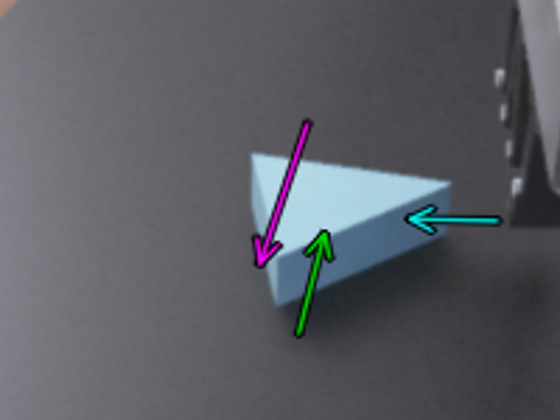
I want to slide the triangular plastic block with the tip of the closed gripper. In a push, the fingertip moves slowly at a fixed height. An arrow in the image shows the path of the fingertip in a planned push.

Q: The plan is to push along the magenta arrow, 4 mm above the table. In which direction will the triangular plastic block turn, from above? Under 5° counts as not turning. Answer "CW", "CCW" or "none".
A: CCW
